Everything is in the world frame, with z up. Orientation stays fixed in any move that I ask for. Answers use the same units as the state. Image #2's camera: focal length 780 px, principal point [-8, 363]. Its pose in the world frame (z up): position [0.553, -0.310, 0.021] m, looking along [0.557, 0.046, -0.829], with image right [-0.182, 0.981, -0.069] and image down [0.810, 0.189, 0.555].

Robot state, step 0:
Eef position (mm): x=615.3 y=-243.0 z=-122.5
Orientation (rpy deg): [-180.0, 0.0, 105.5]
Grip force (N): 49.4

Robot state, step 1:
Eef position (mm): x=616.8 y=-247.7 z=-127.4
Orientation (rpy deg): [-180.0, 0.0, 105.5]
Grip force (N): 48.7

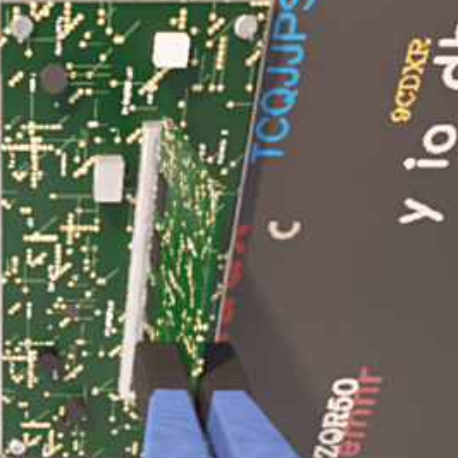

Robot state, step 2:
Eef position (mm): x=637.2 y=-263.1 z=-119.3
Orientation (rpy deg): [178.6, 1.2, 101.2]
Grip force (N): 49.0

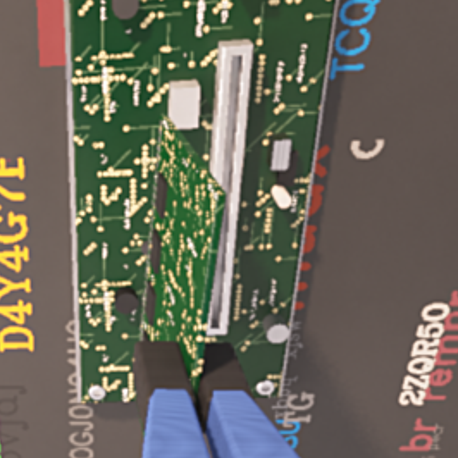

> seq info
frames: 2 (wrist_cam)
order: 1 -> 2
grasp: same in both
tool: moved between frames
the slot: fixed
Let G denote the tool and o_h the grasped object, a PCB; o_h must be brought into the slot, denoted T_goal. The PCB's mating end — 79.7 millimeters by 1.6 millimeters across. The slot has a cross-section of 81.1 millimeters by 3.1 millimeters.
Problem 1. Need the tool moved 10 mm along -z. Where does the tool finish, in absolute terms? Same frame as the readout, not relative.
x=637.2 y=-263.1 z=-129.3
